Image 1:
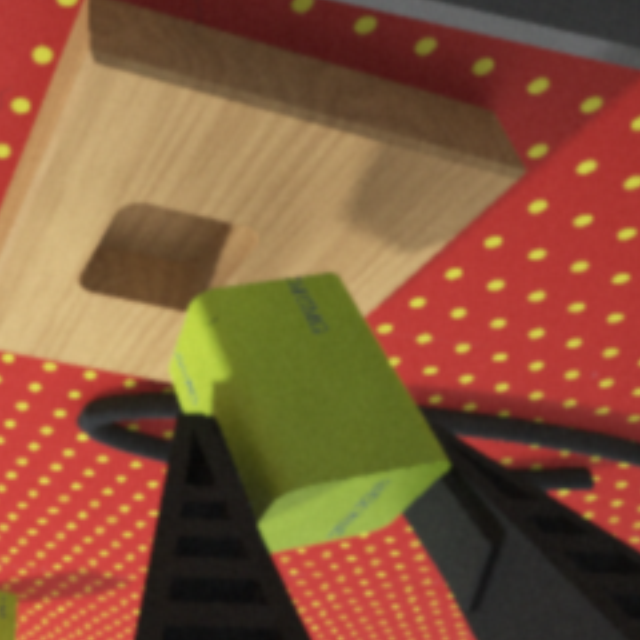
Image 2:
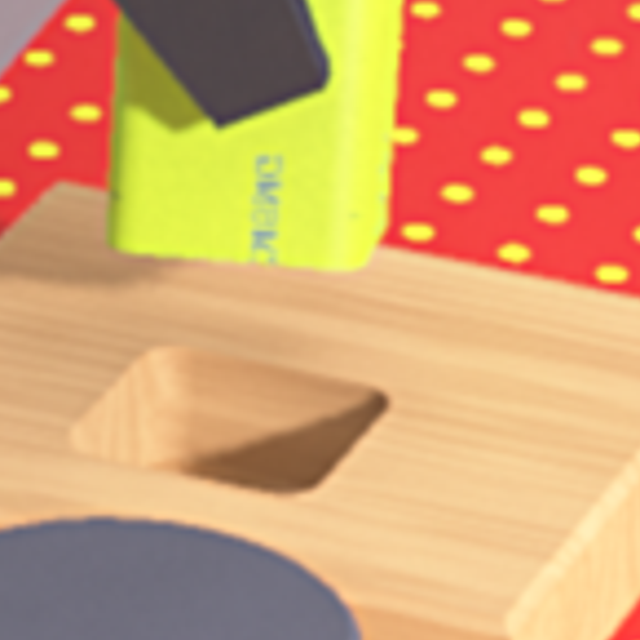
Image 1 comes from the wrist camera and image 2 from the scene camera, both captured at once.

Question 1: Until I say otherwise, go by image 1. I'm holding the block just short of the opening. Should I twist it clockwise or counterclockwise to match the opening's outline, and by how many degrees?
Clockwise, 14 degrees.

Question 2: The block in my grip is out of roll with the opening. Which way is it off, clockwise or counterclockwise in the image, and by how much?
Counterclockwise, by 14°.

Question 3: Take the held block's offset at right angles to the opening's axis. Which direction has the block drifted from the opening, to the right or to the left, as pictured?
It has drifted to the right.

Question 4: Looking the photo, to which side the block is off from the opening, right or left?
Right

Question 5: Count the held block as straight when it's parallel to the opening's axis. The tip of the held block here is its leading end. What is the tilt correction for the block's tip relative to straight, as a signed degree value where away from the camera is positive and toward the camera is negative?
+4°

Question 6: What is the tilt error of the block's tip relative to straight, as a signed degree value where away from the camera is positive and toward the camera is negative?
-4°

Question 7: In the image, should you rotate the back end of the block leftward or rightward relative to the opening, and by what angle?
Leftward, 13°

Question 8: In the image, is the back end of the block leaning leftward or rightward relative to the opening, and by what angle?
Rightward, 13°
